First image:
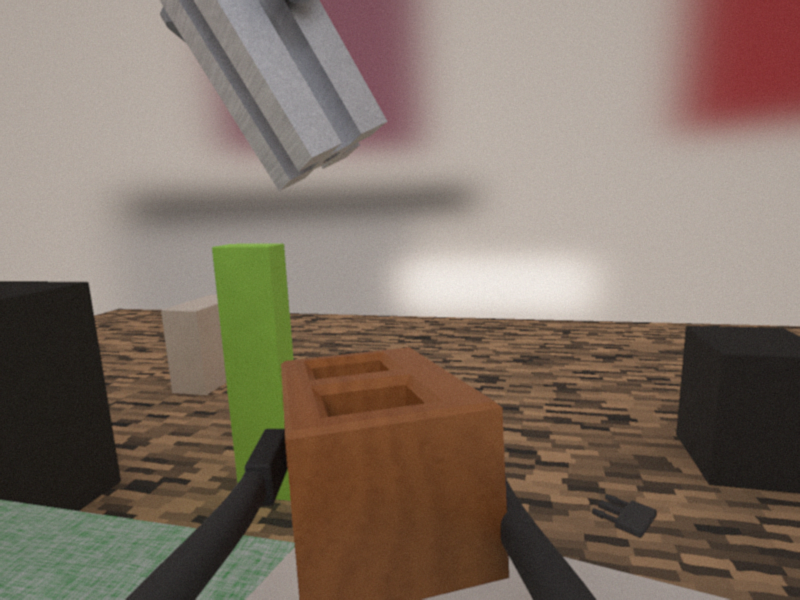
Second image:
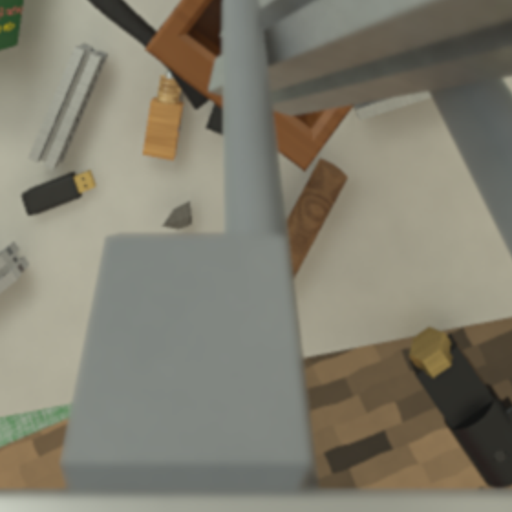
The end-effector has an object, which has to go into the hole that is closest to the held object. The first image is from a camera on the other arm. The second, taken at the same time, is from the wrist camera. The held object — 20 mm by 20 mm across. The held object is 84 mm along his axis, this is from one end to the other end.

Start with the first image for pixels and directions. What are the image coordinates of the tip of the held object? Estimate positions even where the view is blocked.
x=331, y=157
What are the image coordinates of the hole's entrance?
x=371, y=392
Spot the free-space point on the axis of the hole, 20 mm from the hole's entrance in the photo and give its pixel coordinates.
x=365, y=302
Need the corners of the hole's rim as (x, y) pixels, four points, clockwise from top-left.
x=320, y=387, x=404, y=376, x=430, y=399, x=329, y=413
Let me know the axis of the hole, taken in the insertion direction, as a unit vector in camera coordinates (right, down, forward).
[0.06, 0.99, 0.09]
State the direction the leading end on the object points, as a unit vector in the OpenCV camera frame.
[0.51, 0.84, 0.19]
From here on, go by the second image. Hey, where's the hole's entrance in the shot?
x=230, y=28
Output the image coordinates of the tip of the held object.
x=258, y=59
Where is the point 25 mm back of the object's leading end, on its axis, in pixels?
x=305, y=38
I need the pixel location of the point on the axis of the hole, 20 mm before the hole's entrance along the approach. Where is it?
x=231, y=40
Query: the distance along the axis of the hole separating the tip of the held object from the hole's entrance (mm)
51.4
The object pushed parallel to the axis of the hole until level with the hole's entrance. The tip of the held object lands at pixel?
x=247, y=23
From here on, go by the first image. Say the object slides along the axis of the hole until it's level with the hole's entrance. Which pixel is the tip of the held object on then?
x=348, y=391
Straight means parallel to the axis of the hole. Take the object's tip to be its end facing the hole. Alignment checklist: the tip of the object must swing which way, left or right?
left
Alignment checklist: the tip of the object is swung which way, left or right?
right
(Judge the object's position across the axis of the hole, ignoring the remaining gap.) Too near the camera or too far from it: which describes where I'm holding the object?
Too far from it.
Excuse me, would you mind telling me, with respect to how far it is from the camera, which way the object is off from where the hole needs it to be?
Too far from the camera
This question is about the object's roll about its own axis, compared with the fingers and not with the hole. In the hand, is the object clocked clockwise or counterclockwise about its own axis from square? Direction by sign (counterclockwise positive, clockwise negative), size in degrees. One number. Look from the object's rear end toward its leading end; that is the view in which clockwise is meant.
-13.3
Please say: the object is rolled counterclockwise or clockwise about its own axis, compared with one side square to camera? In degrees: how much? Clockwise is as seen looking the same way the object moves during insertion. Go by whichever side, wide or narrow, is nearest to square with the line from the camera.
32.3 degrees counterclockwise
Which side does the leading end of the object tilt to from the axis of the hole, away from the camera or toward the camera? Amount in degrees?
3.6 degrees away
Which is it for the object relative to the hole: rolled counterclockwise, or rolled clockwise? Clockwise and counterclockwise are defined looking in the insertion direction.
Counterclockwise
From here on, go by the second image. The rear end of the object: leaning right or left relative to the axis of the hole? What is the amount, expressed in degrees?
16.9 degrees right
